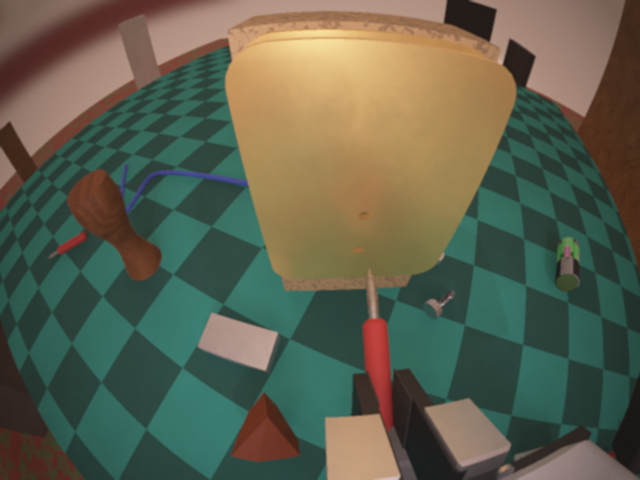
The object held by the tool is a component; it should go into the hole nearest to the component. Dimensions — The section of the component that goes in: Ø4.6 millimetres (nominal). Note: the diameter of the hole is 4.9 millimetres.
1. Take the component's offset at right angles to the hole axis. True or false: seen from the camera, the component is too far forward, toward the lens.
False
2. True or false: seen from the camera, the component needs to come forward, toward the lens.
True
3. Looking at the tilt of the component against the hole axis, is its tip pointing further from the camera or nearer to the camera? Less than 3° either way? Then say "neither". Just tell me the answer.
Nearer
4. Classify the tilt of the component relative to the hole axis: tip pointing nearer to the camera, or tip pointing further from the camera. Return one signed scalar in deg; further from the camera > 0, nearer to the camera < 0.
-12
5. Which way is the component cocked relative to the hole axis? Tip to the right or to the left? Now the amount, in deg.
1° right
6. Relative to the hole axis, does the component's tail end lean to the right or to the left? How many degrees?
1° left
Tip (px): (369, 268)
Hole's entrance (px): (358, 250)
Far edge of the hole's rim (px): (358, 253)
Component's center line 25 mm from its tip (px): (374, 325)
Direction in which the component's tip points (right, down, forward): [-0.04, -0.91, 0.42]
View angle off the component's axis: 72°
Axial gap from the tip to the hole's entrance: 9 mm
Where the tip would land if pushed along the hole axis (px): (366, 250)
